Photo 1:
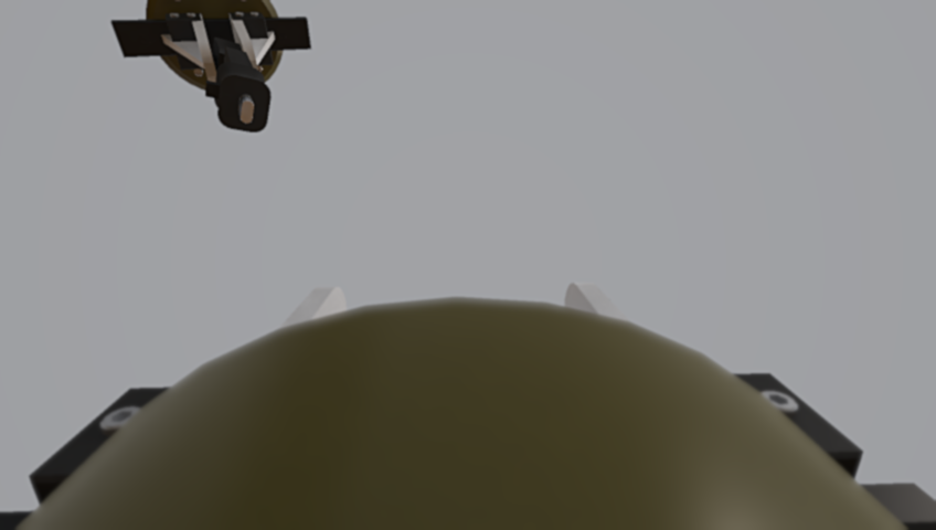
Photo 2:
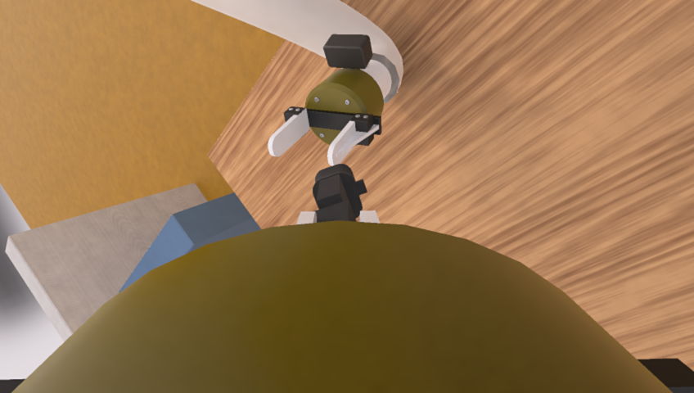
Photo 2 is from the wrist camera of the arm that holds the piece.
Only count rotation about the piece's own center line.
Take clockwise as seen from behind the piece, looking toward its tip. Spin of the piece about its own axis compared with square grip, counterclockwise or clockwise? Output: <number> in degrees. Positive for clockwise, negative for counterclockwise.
-18

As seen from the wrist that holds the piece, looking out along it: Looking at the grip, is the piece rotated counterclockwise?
yes

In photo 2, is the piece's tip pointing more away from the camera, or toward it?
away

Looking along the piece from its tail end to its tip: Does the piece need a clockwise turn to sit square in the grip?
yes

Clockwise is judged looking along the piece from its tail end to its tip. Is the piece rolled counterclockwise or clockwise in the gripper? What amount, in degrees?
18° counterclockwise
